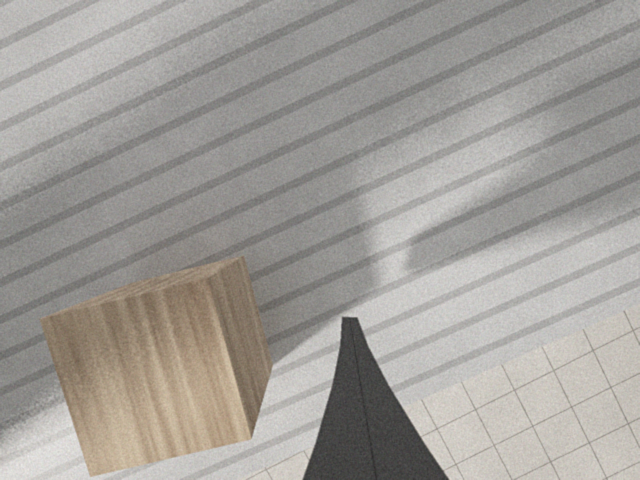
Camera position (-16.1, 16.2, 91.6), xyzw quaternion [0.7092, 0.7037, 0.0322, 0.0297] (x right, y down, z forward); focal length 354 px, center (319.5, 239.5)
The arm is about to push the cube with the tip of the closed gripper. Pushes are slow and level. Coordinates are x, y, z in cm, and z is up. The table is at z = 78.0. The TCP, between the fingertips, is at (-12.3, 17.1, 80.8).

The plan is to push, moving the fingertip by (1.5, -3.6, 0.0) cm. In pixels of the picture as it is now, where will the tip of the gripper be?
(235, 378)

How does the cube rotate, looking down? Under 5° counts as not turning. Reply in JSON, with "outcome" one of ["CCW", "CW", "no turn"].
{"outcome": "CW"}

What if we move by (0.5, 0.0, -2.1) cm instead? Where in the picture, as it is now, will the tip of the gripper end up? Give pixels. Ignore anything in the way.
(343, 325)
